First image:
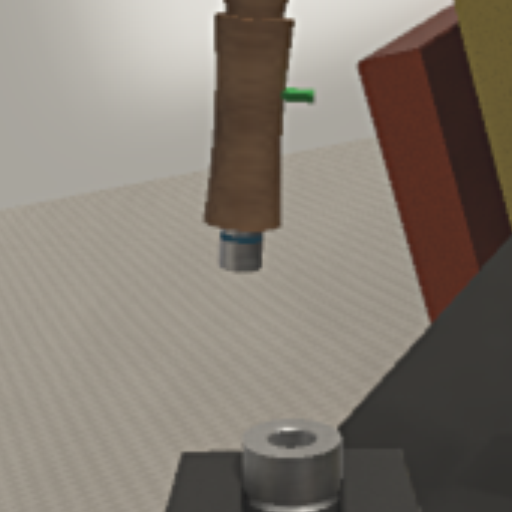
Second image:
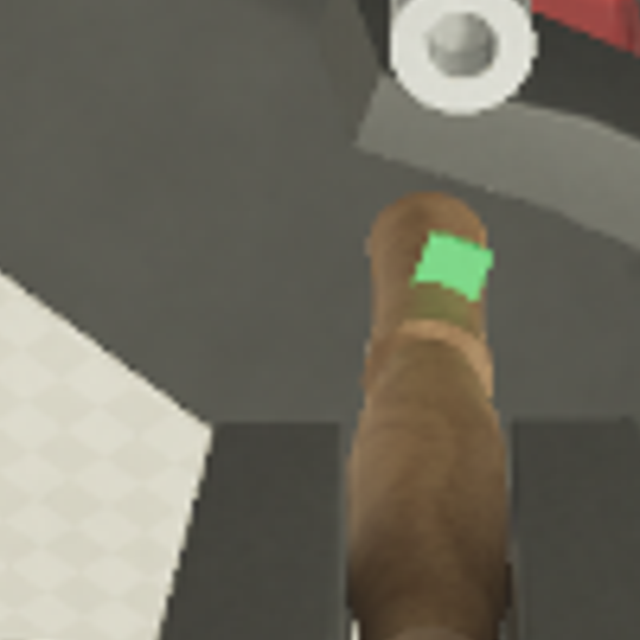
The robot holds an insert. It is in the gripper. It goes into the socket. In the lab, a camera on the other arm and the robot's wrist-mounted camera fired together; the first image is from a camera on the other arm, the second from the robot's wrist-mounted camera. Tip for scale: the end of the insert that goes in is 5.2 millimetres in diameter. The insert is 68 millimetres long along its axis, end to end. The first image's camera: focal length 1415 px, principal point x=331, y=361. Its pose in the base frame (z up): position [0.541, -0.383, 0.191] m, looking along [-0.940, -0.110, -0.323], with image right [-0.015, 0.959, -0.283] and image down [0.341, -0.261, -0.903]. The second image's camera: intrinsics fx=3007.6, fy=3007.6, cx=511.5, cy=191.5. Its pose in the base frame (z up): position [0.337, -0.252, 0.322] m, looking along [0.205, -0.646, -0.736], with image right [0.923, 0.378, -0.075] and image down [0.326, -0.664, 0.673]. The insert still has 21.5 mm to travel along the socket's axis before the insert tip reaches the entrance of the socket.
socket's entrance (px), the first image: x=291, y=437
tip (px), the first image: x=239, y=267
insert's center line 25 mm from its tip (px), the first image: x=252, y=52
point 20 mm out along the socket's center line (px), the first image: x=289, y=281
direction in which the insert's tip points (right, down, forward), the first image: [-0.08, 0.95, 0.30]
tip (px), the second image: x=428, y=219
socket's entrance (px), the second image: x=462, y=46
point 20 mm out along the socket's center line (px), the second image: x=467, y=152
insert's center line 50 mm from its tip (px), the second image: x=428, y=524
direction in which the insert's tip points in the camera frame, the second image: [-0.03, -0.38, 0.92]
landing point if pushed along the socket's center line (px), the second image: x=425, y=102
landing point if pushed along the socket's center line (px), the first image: x=243, y=434
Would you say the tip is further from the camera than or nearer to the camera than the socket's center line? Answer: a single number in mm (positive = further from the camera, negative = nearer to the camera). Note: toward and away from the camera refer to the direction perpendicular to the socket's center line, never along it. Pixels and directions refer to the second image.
+5
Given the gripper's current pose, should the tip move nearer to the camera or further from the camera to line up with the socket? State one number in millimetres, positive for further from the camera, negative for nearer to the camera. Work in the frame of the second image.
-5
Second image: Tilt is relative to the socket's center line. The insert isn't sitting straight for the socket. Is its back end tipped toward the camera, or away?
Toward
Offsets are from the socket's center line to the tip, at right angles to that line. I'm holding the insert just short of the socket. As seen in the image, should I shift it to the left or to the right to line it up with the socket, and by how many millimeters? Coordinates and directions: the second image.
To the right, 3 mm
